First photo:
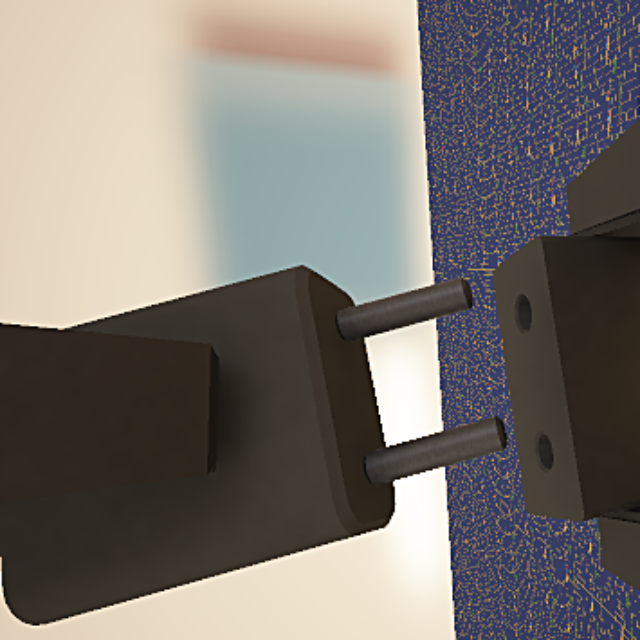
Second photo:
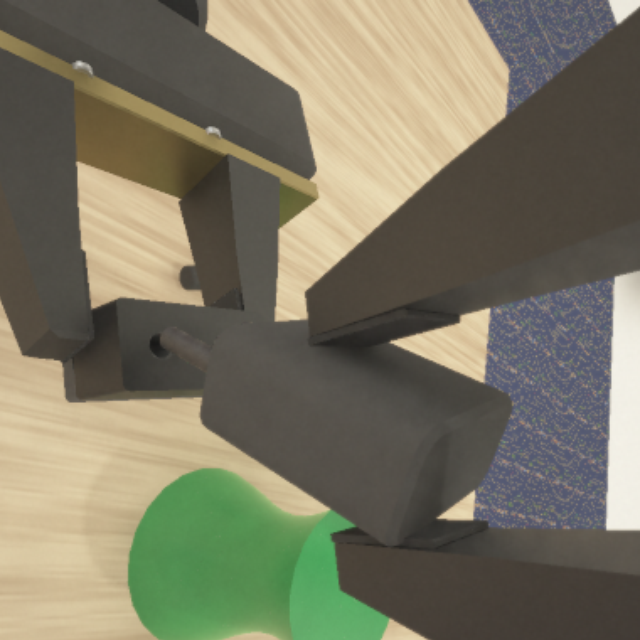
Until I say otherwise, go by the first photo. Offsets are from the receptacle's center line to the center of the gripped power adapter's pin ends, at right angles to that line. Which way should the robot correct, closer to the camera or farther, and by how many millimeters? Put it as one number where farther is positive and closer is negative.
+1.2 mm

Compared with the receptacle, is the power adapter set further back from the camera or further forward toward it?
Further forward

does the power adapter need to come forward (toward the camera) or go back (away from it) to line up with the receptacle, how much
back, 1.2 mm

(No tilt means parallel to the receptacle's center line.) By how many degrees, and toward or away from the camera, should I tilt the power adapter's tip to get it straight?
29 degrees, away from the camera.

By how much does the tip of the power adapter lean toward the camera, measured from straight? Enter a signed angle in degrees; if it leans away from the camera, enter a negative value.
29°

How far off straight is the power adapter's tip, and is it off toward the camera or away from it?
29°, toward the camera

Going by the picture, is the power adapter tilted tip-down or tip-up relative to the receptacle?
tip-up

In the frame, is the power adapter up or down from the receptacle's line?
It's up from the line in the frame.
